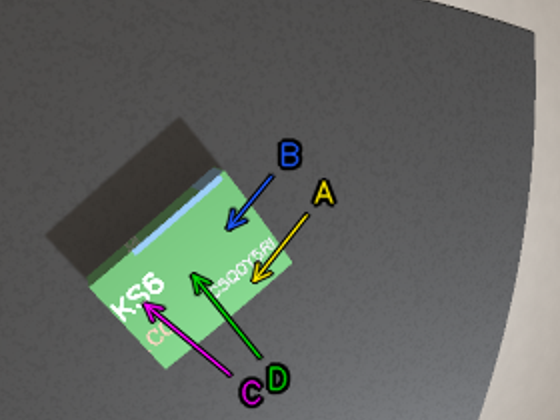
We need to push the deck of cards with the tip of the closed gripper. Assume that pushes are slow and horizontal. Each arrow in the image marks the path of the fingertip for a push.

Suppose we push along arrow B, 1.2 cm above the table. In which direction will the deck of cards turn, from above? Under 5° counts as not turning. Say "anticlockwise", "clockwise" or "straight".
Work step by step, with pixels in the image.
The push goes from (271, 176) to (229, 227).
In the image, it goes mostly down.
The center of mass is at (191, 269).
The push's line passes through the center of mass.
Pushing down, through the center of mass, slides it with almost no turn.
Answer: straight
